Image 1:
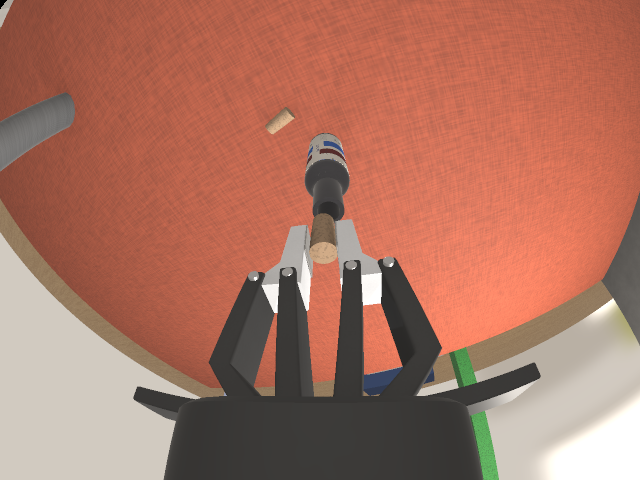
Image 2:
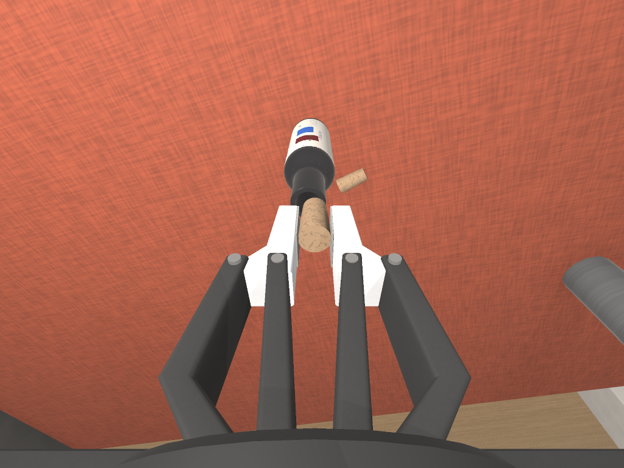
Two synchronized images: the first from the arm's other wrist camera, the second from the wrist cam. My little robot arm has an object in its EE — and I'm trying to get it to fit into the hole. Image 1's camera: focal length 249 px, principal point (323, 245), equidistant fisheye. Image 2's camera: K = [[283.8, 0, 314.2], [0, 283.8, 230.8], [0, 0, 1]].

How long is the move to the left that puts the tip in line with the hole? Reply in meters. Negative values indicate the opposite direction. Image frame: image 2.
0.0036

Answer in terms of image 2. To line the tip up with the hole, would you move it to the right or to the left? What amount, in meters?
left, 0.0036 m

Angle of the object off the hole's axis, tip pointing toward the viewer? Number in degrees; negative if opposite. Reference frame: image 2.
0

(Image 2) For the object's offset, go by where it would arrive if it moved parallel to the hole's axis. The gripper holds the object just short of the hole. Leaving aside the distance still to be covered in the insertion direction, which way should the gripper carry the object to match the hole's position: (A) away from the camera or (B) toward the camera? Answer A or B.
A

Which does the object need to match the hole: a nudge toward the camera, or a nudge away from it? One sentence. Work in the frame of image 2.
It needs a nudge away from the camera.
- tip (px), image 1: (323, 222)
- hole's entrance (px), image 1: (328, 211)
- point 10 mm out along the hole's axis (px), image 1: (328, 220)
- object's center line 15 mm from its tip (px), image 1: (323, 237)
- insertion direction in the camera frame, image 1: [-0.01, -0.64, 0.77]
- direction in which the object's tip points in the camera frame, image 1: [-0.01, -0.64, 0.77]
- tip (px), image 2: (314, 208)
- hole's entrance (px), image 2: (308, 203)
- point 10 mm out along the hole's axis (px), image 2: (307, 212)
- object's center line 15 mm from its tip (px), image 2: (314, 223)
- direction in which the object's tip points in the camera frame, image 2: [0.00, -0.56, 0.83]
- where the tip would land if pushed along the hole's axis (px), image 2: (314, 200)
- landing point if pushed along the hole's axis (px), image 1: (323, 214)
